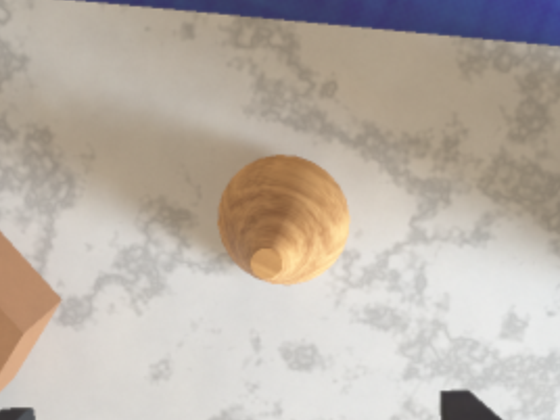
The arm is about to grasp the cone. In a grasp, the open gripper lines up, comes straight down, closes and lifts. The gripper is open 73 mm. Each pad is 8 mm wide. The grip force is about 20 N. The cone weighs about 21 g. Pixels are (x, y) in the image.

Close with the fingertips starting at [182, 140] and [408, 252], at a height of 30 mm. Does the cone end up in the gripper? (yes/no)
no
